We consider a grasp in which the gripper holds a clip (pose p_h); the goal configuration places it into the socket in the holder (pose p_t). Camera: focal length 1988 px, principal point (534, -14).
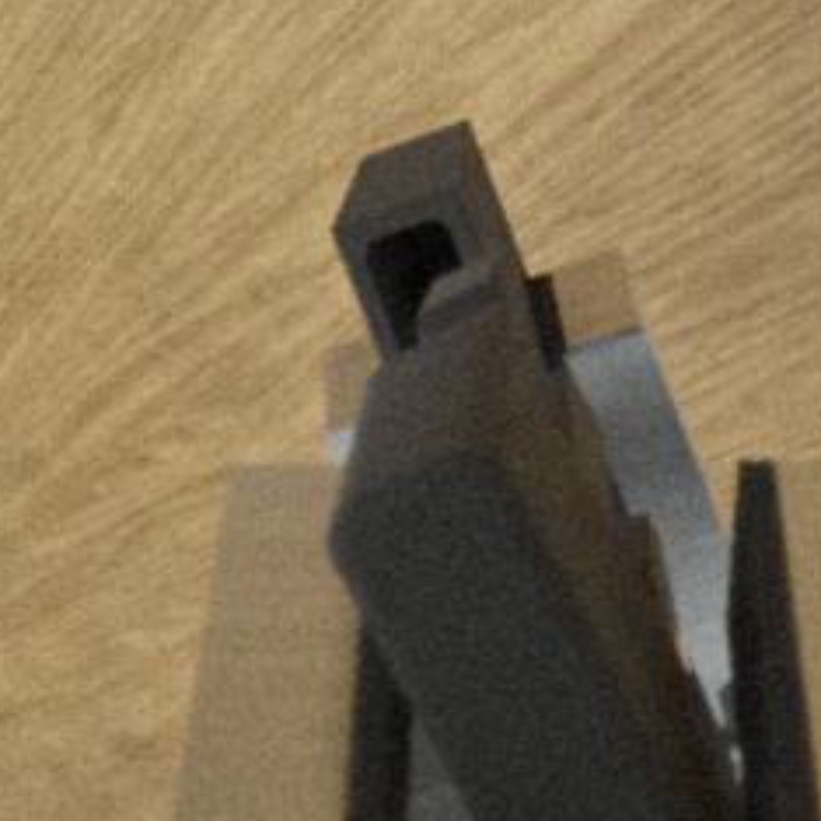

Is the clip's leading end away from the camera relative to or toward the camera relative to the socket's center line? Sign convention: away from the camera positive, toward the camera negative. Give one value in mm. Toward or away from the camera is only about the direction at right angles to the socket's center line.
-6
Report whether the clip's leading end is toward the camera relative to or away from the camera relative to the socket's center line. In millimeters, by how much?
6 mm toward
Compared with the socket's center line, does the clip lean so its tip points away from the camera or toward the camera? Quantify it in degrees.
0°
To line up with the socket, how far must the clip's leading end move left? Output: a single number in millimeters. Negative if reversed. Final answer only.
+6
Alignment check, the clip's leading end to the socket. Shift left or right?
Left
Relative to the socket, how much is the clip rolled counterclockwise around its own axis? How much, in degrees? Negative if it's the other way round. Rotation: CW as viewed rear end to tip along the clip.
+7
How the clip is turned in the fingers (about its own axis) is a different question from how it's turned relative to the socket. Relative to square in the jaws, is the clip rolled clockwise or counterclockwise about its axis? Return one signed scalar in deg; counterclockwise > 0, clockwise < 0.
+27
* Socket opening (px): (462, 388)
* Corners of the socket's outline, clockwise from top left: (358, 244), (444, 213), (565, 528), (480, 559)
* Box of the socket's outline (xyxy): [358, 213, 565, 559]
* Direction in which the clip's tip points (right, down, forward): [0.00, -0.11, 0.99]
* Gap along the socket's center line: 22 mm
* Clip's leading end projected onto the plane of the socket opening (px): (545, 320)
